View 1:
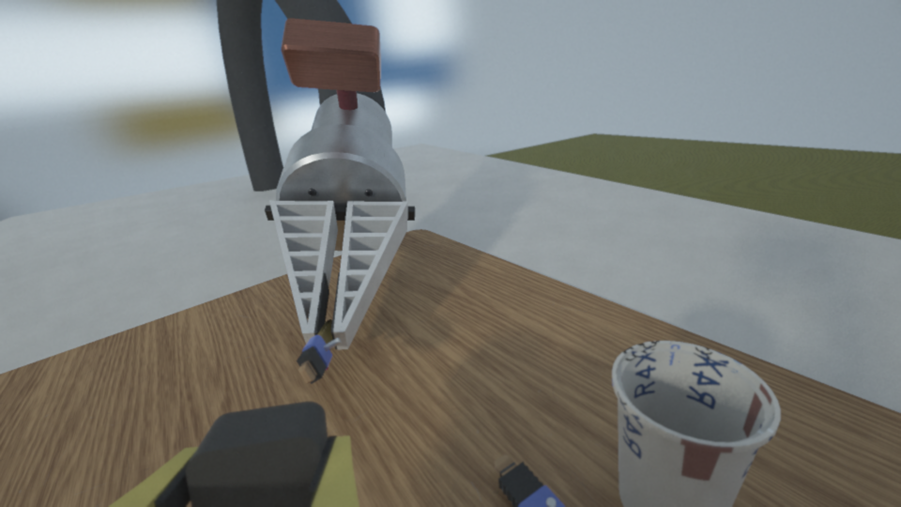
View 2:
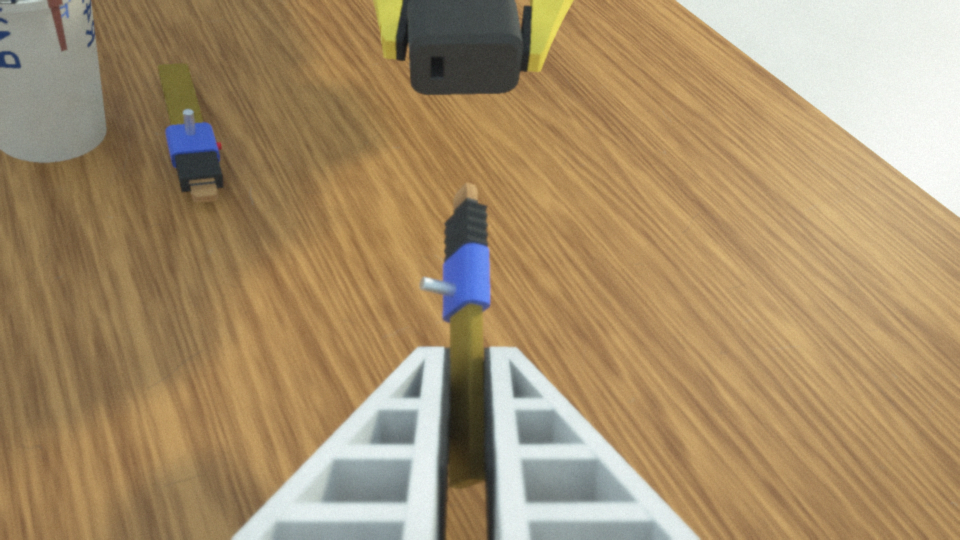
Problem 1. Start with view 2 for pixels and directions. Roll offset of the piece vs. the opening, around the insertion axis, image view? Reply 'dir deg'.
cw 26
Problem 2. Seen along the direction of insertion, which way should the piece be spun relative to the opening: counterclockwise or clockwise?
It should be spun counterclockwise.
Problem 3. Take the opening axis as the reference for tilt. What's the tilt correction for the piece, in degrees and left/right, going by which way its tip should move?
4° left
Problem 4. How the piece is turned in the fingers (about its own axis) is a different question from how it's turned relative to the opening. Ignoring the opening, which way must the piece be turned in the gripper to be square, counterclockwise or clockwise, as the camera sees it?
It must be turned counterclockwise in the gripper.
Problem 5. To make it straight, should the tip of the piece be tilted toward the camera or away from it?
The tip should be tilted 5° away from the camera.
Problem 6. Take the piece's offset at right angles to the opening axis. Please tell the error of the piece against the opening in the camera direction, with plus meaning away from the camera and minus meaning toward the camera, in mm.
+3 mm
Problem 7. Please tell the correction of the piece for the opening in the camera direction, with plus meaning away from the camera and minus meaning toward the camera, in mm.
-3 mm
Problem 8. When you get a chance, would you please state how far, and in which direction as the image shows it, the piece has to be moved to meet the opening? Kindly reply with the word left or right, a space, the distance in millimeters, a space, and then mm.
left 4 mm
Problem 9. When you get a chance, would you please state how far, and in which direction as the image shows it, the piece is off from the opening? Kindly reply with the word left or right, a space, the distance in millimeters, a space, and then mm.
right 4 mm
